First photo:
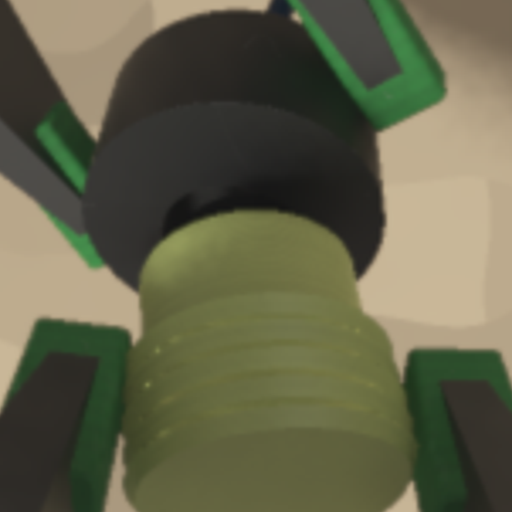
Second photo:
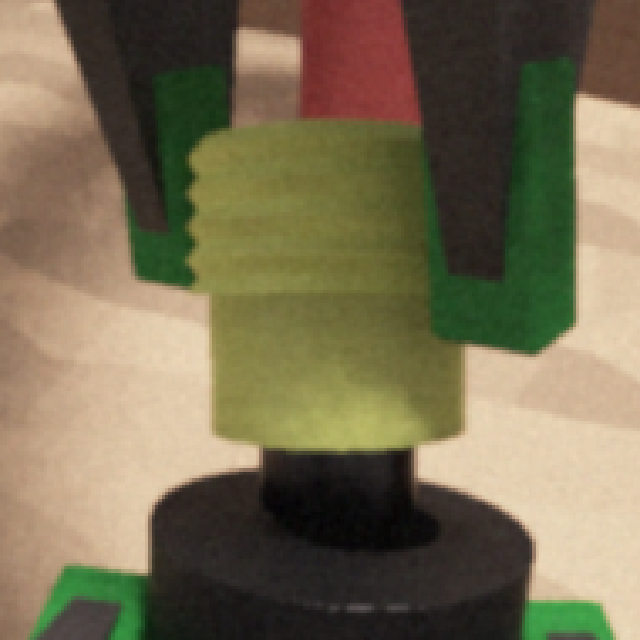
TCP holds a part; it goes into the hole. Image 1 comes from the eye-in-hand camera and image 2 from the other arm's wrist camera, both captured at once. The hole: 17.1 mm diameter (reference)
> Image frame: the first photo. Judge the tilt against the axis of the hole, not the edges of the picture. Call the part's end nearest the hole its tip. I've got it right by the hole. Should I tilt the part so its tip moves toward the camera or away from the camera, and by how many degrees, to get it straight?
Tip away from the camera, 2.0°
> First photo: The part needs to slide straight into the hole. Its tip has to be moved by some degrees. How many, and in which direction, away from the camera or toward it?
2.0 degrees, away from the camera.
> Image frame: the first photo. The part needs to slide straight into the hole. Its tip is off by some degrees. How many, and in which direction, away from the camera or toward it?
2.0 degrees, toward the camera.
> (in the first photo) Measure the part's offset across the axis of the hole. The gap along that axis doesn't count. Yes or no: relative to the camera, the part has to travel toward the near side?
No
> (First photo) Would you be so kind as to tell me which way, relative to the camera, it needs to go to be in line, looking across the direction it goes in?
Away from the camera
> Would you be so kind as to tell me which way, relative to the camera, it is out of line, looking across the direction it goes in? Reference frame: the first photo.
Toward the camera
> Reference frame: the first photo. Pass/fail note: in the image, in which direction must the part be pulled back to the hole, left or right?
Left
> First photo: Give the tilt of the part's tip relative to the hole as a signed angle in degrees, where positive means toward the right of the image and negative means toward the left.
-8.0°
